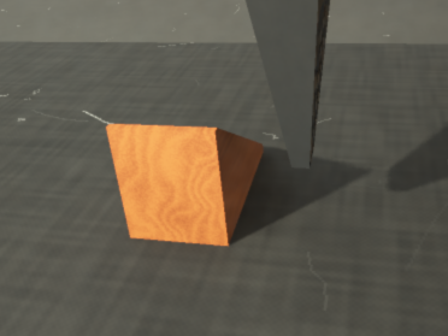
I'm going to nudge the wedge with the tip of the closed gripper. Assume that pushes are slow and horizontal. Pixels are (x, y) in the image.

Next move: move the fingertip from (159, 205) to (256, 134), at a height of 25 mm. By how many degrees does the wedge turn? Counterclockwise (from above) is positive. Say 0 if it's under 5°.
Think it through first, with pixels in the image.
In the image, it goes mostly right.
The center of mass is at (192, 169). Projected to the push's height, it's at (187, 131).
The push's line passes below the center of mass.
Pushing right, below the center of mass, turns it counterclockwise.
Answer: 45
